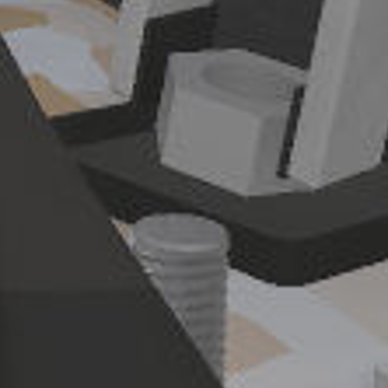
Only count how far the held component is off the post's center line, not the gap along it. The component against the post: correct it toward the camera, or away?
toward the camera
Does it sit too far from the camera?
Yes.
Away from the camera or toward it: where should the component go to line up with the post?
Toward it
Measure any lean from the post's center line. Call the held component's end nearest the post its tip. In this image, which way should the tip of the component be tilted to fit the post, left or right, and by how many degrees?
Right, 8 degrees
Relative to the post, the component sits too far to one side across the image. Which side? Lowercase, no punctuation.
right
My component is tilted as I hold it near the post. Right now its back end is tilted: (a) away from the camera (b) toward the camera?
b
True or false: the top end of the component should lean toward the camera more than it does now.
False
